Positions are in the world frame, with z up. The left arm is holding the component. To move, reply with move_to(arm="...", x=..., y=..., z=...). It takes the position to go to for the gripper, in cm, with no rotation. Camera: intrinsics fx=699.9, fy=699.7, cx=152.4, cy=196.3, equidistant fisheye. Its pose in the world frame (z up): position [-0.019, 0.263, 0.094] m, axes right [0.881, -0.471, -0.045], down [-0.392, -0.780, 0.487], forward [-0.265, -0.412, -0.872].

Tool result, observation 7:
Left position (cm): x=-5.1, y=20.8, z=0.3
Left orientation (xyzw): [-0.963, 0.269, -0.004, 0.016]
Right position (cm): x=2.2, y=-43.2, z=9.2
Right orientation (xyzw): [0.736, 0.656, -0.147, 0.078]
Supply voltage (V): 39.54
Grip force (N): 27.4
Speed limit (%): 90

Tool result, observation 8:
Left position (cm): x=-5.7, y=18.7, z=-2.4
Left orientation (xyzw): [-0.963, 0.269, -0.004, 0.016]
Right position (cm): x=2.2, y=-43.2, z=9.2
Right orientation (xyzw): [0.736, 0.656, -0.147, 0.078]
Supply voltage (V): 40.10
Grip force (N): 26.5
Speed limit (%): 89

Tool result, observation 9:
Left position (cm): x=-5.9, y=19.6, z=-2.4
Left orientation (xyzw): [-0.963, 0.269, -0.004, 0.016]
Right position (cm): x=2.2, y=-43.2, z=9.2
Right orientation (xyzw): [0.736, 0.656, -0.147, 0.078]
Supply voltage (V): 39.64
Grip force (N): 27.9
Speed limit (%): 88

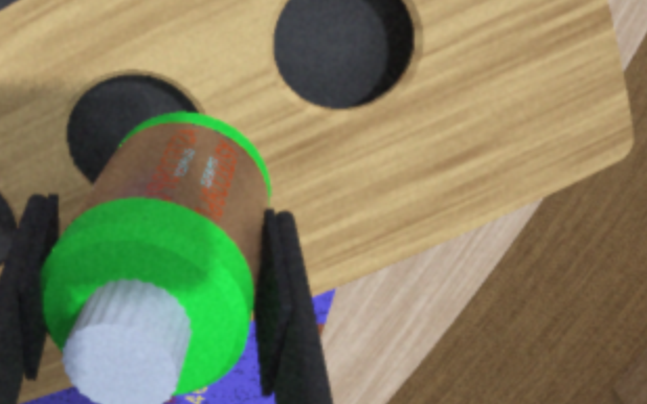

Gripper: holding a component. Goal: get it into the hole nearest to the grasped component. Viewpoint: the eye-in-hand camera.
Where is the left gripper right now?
x=-5.9, y=19.6, z=-2.4
